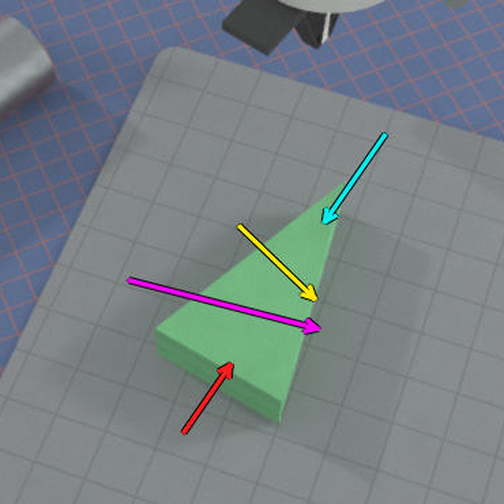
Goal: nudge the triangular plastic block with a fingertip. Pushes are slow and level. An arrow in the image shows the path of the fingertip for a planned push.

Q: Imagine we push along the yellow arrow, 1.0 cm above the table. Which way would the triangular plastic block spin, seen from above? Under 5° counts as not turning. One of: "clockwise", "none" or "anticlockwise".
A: clockwise
